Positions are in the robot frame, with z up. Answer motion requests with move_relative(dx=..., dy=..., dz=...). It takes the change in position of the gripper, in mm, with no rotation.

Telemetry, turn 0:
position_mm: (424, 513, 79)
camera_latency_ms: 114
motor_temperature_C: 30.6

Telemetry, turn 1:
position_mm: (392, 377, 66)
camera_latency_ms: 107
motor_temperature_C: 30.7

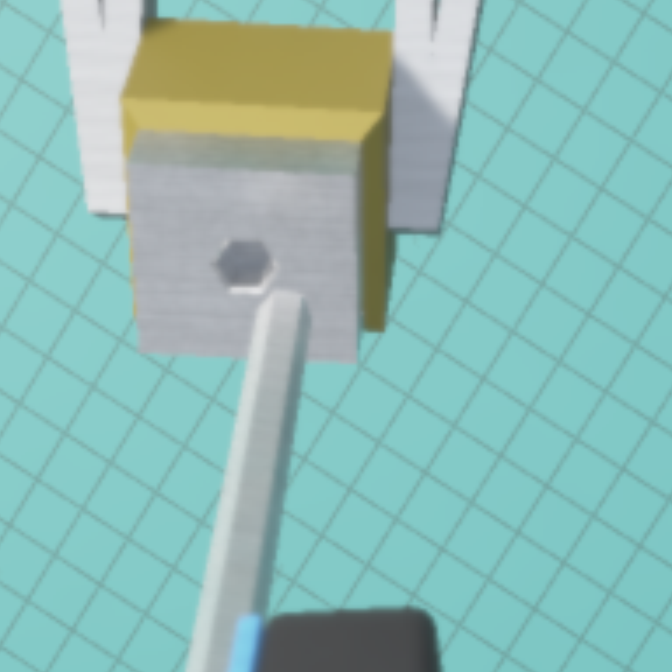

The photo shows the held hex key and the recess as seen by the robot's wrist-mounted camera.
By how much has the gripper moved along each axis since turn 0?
(-32, -136, -13)
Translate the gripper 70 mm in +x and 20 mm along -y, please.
move_relative(dx=70, dy=-20, dz=0)
